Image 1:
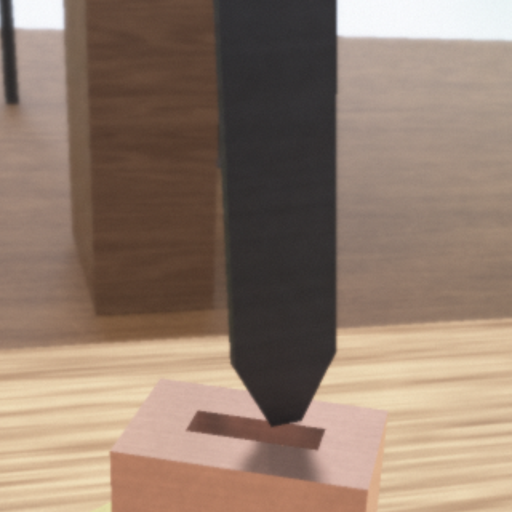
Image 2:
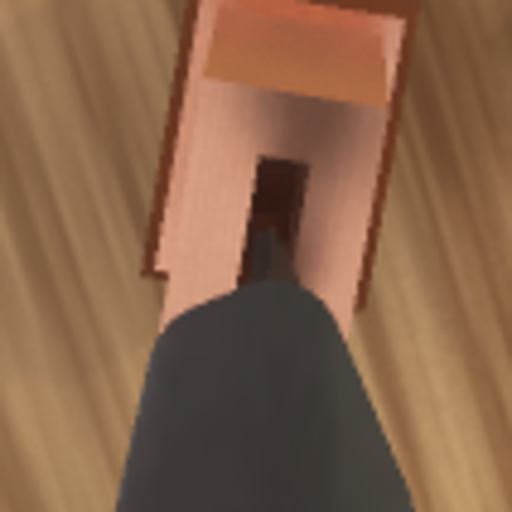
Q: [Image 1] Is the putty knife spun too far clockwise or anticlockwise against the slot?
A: anticlockwise
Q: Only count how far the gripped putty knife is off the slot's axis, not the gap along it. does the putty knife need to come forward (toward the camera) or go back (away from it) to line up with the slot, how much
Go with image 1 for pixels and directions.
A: forward, 1.5 mm
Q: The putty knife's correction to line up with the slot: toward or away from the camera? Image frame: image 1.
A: Toward
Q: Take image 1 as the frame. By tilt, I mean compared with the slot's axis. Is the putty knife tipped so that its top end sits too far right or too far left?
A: left
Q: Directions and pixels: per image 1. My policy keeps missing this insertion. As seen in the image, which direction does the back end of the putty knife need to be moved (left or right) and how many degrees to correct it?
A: Right, 4 degrees
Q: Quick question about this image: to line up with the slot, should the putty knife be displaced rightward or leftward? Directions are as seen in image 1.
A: It should be displaced leftward.
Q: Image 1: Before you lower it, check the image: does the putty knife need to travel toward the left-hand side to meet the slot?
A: Yes
